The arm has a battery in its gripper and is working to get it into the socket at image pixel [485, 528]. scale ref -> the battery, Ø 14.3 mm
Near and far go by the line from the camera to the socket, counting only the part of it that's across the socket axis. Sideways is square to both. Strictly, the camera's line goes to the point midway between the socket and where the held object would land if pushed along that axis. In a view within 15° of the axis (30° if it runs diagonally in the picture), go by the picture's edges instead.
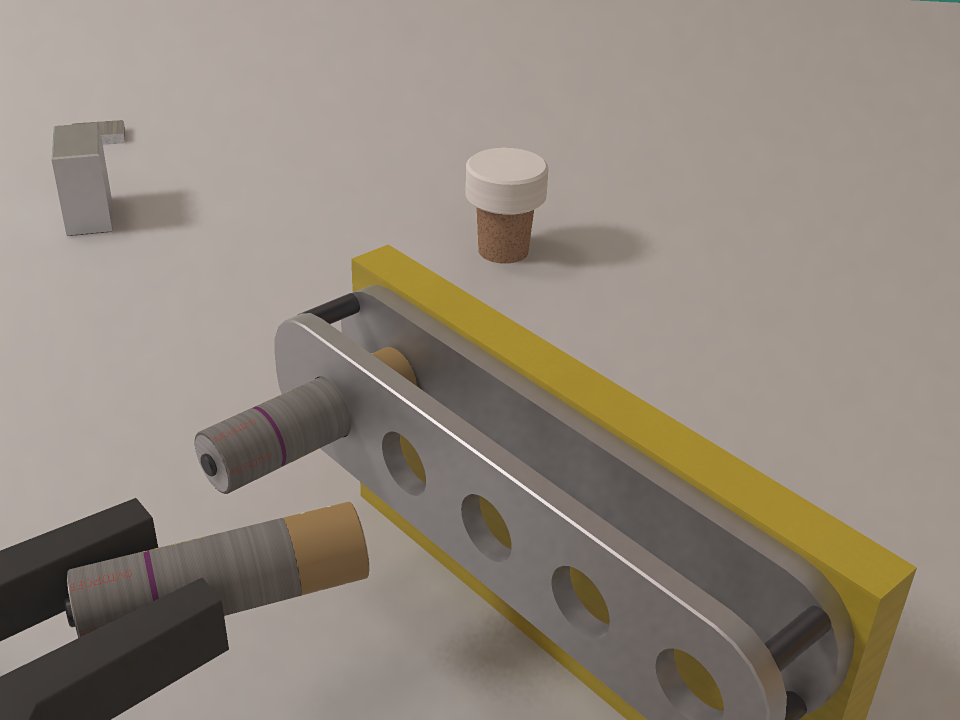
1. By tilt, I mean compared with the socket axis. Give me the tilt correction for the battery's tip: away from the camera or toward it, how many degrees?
Away from the camera, 15°

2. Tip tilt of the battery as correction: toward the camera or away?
As correction, the tip should be tilted 15° away from the camera.

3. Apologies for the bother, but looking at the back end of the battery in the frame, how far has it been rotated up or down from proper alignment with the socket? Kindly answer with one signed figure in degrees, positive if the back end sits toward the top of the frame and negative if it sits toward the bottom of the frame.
+15°

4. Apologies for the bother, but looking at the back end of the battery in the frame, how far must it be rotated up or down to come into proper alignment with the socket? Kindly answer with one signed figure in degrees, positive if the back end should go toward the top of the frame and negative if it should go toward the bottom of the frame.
-15°

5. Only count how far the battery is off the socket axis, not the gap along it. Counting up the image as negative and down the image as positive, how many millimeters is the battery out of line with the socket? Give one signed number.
-10.1 mm

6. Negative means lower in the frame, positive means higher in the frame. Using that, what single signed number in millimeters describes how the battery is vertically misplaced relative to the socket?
+10.1 mm
